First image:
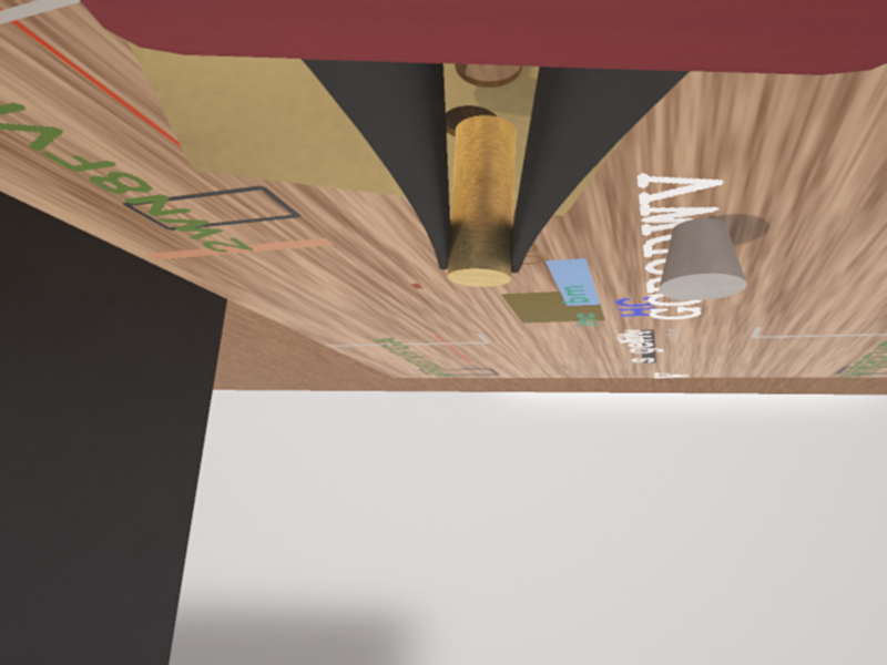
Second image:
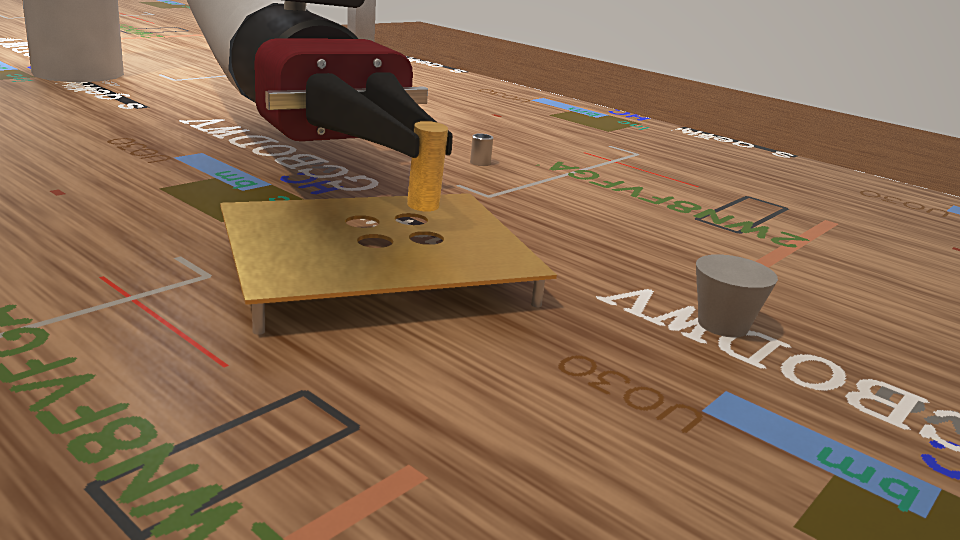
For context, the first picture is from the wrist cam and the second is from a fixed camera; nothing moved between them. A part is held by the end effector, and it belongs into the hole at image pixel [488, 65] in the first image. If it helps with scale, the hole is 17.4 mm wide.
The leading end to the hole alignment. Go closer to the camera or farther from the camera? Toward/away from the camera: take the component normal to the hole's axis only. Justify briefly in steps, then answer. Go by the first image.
The first image: leading end at (485, 131), hole at (488, 65)
The second image: leading end at (423, 204), hole at (411, 219)
Let g be the gap along the axis, d the offset away from the first image's camera, and s the offset to the right in the first image
s ≈ 0.2 mm
In the first image it looks 16.3 mm out along the axis: 0.78 g + 0.62 d = 16.3
In the second image it looks 7.5 mm out along the axis: 0.94 g - 0.31 d + 0.17 s = 7.5
Solving: g = 11.7 mm, d = 11.5 mm
Answer: closer
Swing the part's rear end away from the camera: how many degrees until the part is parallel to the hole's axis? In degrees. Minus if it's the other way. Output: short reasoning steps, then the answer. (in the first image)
If it were straight, the part would be seen about 57° from end-on
It's seen about 61° from end-on
Its rear end leans 61 - 57 = 4° farther from the camera, so its leading end points closer to the camera
Answer: -4
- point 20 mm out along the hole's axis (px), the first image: (484, 135)
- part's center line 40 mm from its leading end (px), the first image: (479, 275)
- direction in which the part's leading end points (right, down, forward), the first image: [0.06, -0.98, 0.19]
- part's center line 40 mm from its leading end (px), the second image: (431, 128)
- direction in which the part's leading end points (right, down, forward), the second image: [-0.13, 0.88, 0.45]
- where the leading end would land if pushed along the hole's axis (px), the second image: (421, 226)
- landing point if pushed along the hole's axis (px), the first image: (487, 93)
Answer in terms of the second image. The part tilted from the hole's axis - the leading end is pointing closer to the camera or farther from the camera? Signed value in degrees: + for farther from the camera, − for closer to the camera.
3
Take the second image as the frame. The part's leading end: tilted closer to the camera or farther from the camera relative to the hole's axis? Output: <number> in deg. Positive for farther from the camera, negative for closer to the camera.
3
